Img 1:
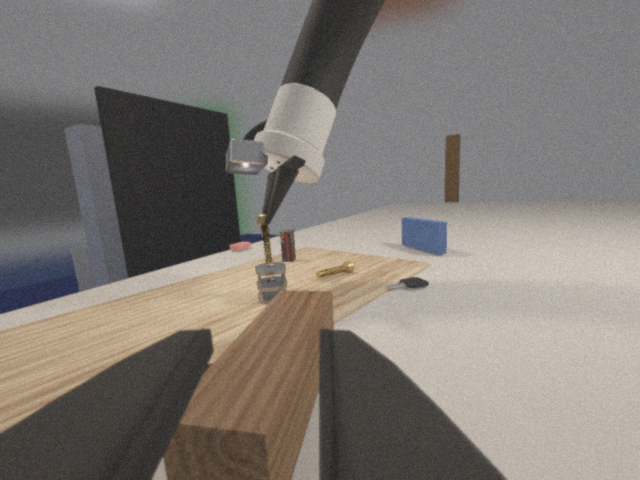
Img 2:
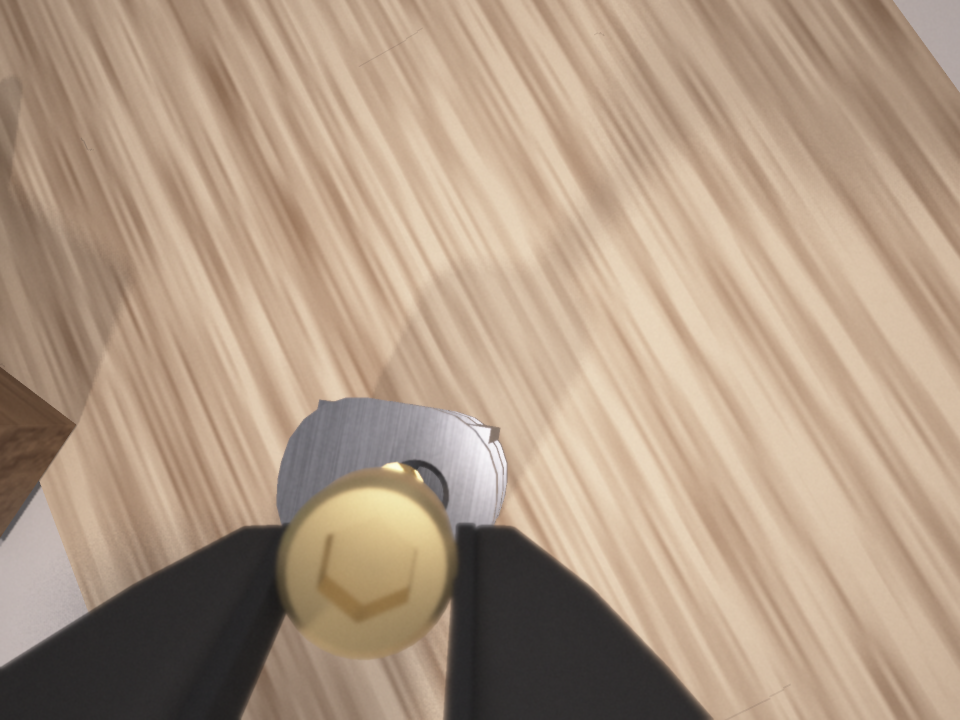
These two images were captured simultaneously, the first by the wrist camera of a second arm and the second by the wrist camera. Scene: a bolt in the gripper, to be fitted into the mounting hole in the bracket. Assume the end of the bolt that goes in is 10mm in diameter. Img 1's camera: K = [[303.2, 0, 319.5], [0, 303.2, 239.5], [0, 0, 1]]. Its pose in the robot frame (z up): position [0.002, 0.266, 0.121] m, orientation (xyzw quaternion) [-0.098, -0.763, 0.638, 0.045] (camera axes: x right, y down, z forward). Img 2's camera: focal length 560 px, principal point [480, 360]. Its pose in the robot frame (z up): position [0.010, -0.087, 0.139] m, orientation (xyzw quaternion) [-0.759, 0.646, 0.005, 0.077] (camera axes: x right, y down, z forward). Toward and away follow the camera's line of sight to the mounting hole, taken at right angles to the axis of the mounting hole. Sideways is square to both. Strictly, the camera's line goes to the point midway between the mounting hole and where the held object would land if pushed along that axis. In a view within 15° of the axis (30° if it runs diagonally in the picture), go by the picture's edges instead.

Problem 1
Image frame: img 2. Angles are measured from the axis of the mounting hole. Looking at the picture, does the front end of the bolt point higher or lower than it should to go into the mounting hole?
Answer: higher
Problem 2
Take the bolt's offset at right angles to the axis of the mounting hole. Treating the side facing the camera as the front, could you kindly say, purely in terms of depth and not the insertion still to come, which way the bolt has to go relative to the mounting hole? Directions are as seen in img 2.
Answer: Toward the front
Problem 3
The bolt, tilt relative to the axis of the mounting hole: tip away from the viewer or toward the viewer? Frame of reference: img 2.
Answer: Away
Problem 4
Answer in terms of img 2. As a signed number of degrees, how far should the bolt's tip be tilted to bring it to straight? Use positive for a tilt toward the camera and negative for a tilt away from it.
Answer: +10.5°
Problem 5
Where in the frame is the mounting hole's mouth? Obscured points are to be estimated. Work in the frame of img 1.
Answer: [270, 265]
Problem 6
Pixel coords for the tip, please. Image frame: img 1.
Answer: [269, 263]
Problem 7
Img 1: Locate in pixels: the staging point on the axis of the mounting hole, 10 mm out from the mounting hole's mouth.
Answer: [269, 256]
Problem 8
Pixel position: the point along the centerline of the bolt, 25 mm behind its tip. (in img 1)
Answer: [266, 241]
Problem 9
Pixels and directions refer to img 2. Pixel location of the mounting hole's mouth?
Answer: [414, 495]
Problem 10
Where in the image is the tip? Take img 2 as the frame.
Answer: [396, 490]
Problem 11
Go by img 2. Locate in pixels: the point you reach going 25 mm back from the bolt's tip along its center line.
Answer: [388, 513]
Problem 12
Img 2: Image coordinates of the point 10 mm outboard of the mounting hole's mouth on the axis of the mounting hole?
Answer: [401, 502]
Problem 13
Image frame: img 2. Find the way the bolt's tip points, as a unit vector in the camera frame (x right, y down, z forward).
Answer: [-0.10, 0.11, 0.99]
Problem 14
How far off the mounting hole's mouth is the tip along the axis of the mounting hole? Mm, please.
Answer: 2.7 mm
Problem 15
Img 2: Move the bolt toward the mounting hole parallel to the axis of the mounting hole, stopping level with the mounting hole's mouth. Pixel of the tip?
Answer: [400, 488]
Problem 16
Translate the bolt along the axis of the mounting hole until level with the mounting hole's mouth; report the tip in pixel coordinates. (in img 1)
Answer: [269, 266]
